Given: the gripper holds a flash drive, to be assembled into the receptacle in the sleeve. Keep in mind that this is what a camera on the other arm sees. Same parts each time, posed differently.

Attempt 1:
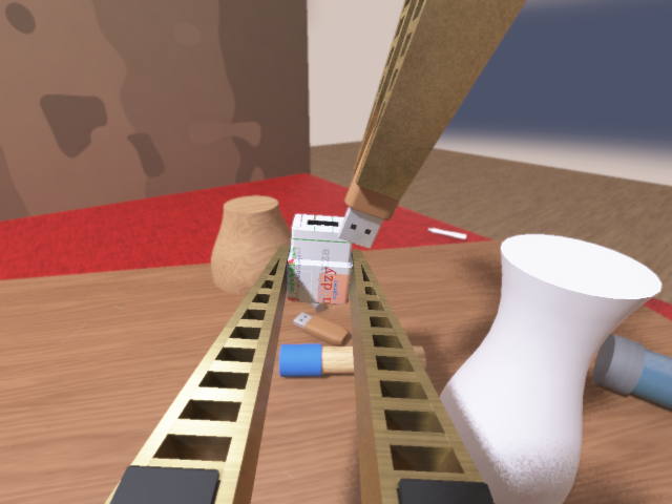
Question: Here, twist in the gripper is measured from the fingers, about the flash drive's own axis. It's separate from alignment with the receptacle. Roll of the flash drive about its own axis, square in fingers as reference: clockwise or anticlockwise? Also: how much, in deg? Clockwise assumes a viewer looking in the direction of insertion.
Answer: 0 degrees

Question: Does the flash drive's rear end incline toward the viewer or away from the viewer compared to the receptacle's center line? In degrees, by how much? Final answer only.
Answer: Away, 3 degrees

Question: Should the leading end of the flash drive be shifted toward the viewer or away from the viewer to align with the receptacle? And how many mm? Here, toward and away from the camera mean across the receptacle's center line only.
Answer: Away, 18.1 mm

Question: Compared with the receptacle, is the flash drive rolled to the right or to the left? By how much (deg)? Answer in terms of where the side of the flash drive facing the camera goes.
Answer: 0 degrees

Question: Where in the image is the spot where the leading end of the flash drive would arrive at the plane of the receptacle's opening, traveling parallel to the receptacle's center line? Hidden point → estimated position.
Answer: x=353, y=245

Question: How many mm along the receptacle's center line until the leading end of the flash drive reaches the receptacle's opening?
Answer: 1.8 mm

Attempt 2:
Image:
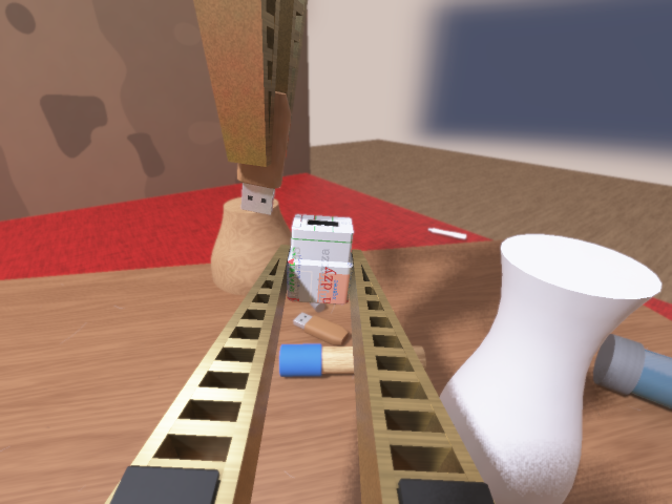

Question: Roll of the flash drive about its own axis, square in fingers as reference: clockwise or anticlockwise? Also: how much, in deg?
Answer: Anticlockwise, 13 degrees

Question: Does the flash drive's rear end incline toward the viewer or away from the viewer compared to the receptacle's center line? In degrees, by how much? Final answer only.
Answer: Toward, 4 degrees

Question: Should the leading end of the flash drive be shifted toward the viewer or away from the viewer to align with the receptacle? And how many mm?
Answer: Toward, 3.3 mm

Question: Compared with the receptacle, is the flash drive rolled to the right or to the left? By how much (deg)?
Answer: 0 degrees

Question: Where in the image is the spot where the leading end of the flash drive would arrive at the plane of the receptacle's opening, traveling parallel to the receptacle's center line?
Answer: x=257, y=218

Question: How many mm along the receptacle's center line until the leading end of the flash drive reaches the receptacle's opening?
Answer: 3.5 mm

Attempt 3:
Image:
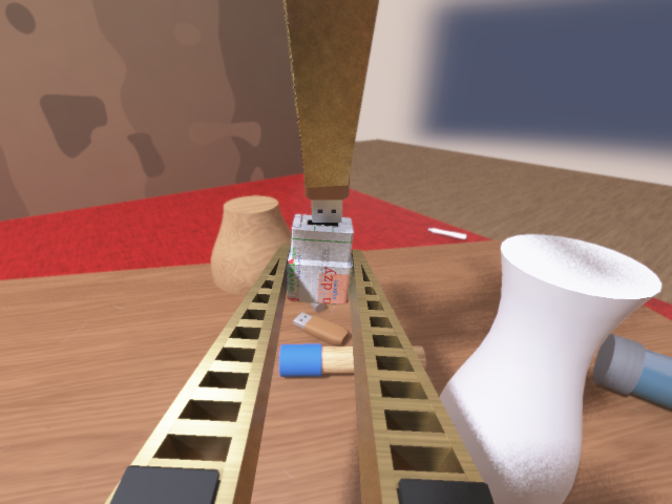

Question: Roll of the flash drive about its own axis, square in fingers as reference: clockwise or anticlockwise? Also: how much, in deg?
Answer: Clockwise, 7 degrees

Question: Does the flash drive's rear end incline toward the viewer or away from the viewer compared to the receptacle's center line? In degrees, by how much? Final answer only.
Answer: Toward, 14 degrees

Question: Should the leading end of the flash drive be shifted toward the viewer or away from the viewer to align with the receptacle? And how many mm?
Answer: Toward, 0.2 mm

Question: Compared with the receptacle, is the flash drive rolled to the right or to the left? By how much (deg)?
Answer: Right, 1 degree

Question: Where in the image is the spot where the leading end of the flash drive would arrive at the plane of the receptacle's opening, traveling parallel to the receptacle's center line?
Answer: x=326, y=223

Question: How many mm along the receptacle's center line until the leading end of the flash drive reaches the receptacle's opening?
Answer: 1.7 mm

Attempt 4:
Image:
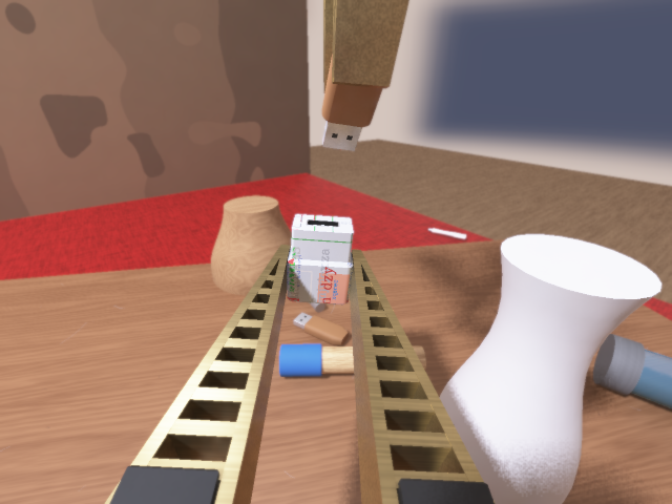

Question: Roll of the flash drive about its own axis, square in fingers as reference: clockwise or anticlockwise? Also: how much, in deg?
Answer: Anticlockwise, 2 degrees

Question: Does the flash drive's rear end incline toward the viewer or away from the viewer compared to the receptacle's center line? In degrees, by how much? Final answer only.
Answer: Toward, 32 degrees

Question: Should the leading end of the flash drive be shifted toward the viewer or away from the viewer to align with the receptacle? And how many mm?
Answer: Toward, 0.7 mm

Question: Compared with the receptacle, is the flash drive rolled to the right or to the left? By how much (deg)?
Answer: Right, 5 degrees

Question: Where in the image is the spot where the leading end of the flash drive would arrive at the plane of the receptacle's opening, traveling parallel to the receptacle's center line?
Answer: x=331, y=223

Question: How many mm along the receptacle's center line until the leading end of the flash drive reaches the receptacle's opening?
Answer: 31.0 mm

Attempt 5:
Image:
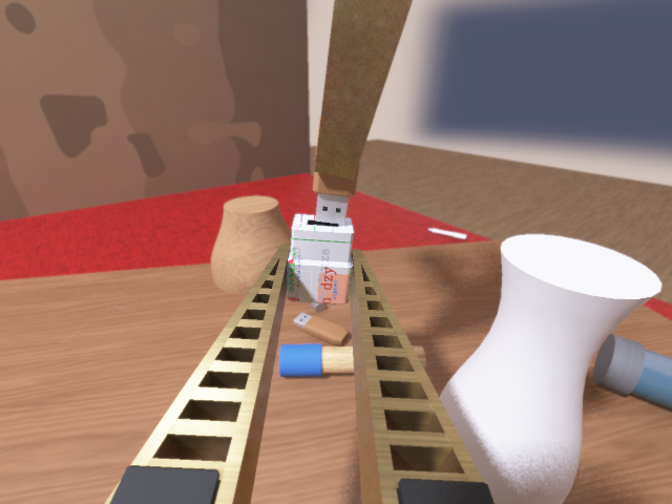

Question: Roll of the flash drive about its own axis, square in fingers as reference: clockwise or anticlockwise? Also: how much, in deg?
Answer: Clockwise, 3 degrees

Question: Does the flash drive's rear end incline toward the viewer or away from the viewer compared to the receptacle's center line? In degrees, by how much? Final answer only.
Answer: Away, 3 degrees

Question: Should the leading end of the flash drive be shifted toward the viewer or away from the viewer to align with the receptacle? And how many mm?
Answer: Toward, 0.2 mm

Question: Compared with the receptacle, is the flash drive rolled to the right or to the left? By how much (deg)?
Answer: Left, 3 degrees

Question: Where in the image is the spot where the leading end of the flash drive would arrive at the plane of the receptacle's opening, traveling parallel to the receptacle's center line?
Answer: x=330, y=223

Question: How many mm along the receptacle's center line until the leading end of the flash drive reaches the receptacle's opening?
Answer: 1.1 mm

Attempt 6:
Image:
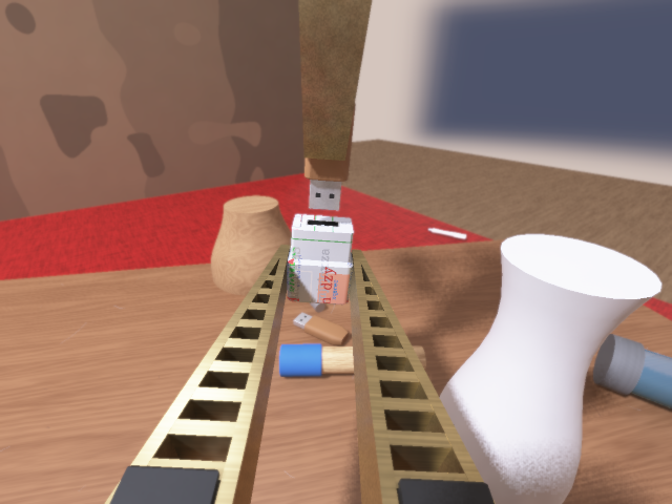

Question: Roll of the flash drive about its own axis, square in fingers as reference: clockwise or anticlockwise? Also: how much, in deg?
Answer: 0 degrees

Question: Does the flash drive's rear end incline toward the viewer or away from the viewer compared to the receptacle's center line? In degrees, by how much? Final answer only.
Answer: 0 degrees

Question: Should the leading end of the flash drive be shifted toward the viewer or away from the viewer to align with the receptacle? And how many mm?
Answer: 0.0 mm

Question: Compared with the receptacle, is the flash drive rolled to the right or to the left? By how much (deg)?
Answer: 0 degrees

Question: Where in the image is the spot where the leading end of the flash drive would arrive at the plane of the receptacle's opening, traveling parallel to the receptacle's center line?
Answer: x=322, y=223

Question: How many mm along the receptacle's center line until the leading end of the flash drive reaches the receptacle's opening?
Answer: 6.8 mm

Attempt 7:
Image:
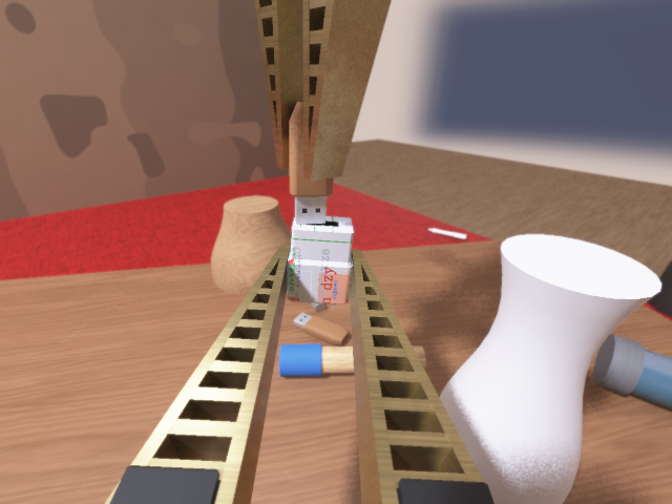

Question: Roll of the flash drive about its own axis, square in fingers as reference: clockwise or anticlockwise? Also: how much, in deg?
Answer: Clockwise, 29 degrees

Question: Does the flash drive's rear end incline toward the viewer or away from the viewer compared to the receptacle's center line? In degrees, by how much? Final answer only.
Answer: Away, 1 degree

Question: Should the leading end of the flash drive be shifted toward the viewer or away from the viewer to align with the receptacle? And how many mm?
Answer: Away, 0.3 mm

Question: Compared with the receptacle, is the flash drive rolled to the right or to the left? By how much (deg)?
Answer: Right, 11 degrees

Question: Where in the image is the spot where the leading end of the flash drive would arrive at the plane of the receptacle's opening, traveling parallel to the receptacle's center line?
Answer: x=310, y=222

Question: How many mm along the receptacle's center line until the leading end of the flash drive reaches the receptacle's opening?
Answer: 0.3 mm

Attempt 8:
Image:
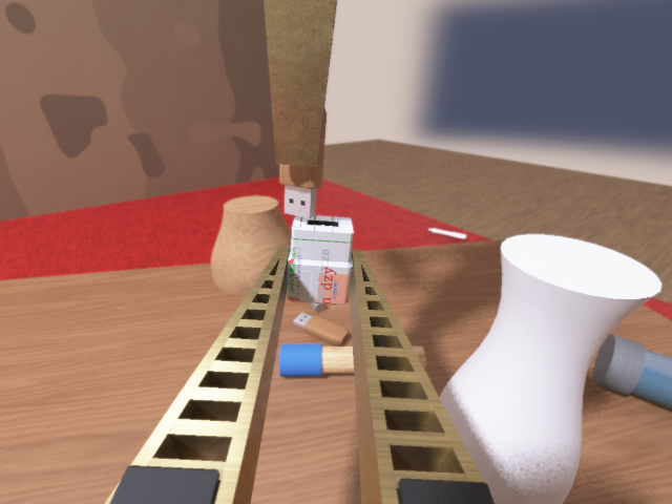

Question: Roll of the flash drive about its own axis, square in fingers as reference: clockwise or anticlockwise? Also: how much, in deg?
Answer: Clockwise, 27 degrees

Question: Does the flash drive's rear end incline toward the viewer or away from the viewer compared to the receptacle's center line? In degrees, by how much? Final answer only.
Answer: Away, 6 degrees

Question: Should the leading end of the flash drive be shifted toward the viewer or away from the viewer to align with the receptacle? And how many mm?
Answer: Toward, 0.3 mm

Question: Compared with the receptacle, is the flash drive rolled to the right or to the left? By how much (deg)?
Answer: Left, 27 degrees

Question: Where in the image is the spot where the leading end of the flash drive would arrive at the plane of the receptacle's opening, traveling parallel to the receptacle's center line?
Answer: x=299, y=221

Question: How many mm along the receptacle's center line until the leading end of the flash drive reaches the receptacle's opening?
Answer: 3.0 mm
